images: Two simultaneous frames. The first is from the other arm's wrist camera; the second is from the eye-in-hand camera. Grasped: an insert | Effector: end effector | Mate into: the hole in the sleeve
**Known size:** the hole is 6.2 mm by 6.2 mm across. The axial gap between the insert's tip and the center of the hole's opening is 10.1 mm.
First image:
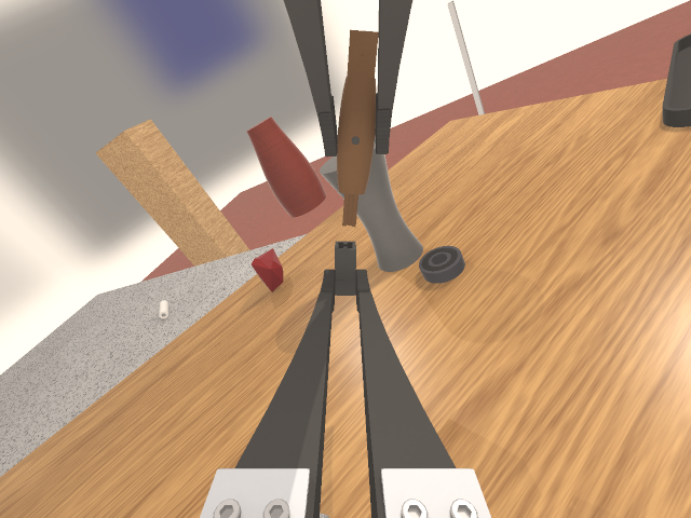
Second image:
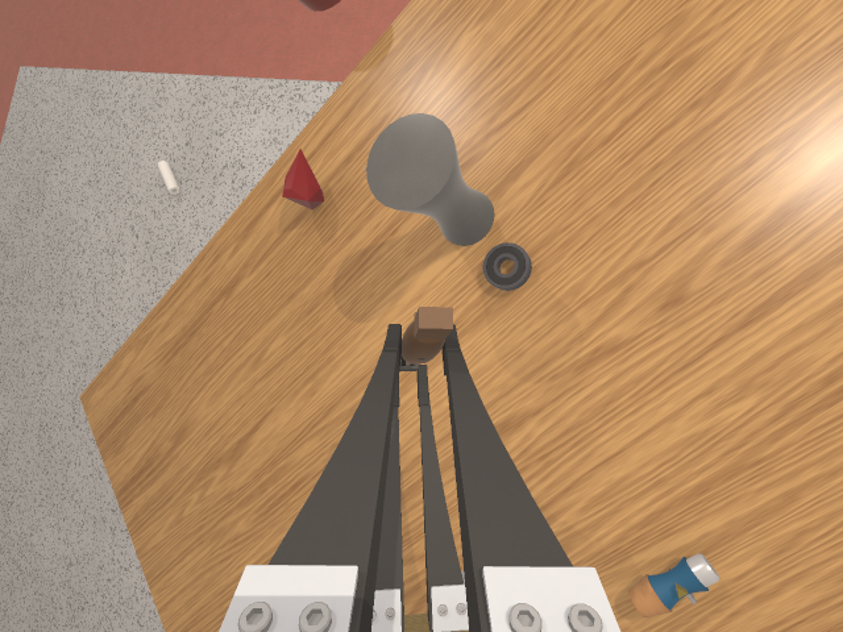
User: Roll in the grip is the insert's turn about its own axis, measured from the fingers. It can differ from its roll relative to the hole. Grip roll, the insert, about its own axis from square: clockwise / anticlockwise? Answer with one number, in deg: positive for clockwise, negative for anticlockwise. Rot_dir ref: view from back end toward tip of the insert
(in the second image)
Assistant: -0.4
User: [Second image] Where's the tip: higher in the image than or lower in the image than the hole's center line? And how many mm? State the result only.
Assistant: 1 mm lower
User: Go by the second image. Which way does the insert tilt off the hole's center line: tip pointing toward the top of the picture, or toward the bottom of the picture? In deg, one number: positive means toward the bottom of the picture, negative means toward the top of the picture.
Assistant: 5.4
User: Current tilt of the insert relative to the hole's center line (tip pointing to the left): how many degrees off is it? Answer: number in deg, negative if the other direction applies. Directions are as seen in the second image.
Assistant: 3.9
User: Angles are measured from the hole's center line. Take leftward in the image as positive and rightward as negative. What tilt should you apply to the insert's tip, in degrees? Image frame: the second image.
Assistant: -3.9°
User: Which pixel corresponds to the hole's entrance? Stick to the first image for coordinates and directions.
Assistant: (345, 245)
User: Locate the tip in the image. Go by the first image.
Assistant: (349, 224)
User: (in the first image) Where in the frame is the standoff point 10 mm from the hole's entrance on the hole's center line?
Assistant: (345, 224)
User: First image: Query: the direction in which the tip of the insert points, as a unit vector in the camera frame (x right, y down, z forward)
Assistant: [-0.07, 0.93, 0.37]
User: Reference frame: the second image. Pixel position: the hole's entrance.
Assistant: (408, 359)
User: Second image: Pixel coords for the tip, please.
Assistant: (412, 359)
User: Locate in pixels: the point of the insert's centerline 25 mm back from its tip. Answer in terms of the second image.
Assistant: (418, 348)
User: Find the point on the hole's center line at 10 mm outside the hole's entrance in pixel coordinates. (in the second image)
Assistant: (408, 357)
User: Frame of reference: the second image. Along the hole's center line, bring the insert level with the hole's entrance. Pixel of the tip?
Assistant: (411, 360)
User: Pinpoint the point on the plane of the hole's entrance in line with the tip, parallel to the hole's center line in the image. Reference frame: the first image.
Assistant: (349, 246)
